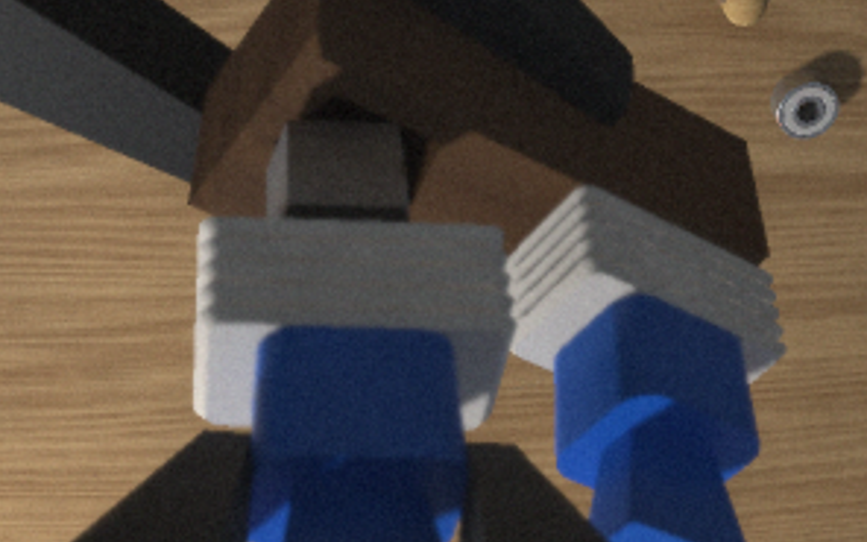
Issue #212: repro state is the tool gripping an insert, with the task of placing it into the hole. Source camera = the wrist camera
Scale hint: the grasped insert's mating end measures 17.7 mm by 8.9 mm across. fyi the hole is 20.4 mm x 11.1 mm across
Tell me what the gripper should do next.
Swing the insert's rear end 5° to the left and 3° toward the viewer, pivoting on its tip. Turn it 25° clockwise, as seen from its rear end. Move the insert 3.3 mm to the right and 1.6 mm away from the viewer. Then slide it straight in.
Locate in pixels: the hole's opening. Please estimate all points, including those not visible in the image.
(365, 147)
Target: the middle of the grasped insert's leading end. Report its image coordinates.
(339, 145)
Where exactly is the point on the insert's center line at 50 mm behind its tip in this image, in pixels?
(356, 491)
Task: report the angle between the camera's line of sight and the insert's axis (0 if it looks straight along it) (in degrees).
45°
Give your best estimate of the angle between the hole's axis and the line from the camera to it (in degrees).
43°
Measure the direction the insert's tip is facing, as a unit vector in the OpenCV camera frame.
[-0.01, -0.73, 0.69]
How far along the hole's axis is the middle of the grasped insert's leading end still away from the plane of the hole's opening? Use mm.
1.6 mm
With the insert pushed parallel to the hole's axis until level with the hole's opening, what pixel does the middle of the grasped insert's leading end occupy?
(339, 137)
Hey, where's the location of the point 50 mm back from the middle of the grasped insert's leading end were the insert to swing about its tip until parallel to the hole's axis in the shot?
(317, 478)
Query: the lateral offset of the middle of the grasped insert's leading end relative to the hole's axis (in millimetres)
3.7 mm
